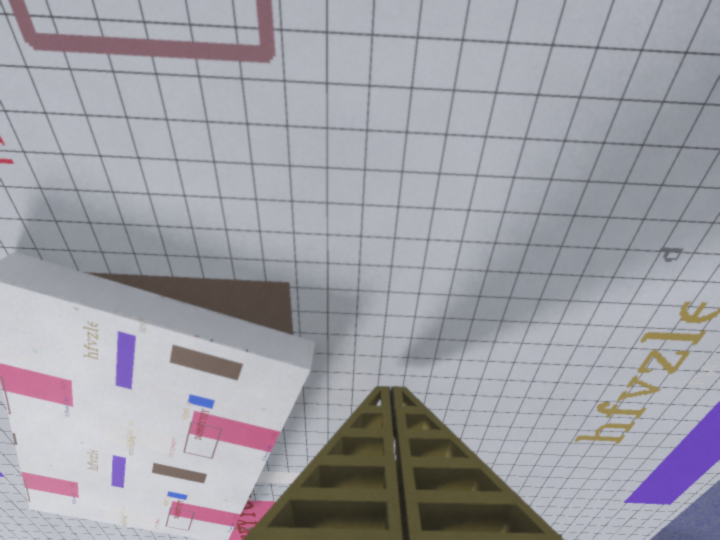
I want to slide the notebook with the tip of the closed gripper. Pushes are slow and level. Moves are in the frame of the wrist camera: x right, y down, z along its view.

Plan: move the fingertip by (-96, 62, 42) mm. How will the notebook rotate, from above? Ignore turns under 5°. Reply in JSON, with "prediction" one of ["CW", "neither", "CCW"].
{"prediction": "CW"}

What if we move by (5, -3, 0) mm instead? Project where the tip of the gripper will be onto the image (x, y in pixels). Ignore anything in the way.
(404, 381)
